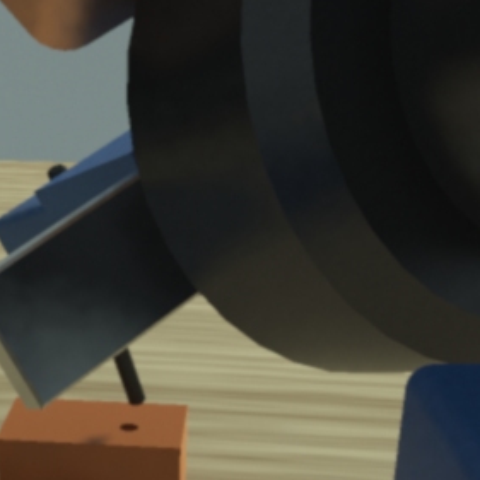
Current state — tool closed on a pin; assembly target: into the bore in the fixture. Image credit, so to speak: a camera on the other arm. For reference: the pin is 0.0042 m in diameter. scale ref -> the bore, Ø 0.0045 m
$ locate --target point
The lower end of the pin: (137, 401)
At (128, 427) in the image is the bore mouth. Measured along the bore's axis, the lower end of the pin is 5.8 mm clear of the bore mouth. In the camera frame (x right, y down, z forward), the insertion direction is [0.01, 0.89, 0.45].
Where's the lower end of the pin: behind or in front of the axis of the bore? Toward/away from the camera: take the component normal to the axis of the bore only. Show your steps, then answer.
Tip at (137, 401), bore at (128, 427)
Gap along the axis ≈ 5.8 mm
Pushed straight in, it lands at (137, 424)
Its miss has a component of 3.3 px away from the viewer
Scale that way ≈ 1.73 px/mm
Offset = 3.3 / 1.73 = 1.9 mm
Answer: behind
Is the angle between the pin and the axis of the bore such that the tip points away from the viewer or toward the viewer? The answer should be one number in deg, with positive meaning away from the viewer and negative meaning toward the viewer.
+15
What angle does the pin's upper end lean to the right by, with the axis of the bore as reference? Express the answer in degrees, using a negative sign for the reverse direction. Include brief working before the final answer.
Tip at (137, 401)
50 mm back along its center line: (73, 219)
If it were straight, that would be at (139, 188)
The difference has a component of 64.7 px to the left
At about 4.7 px/mm, that's 64.7 / 4.7 = 13.8 mm
Its upper end leans asin(13.8 / 50) = 16° that way, so its tip points to the right
Answer: -16
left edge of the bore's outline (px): (119, 427)
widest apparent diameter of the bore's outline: 19 px
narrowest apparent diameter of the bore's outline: 8 px
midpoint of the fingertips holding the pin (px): (61, 213)
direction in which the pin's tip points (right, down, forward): [0.29, 0.72, 0.63]
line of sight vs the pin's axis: 54°
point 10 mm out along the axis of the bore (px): (129, 388)
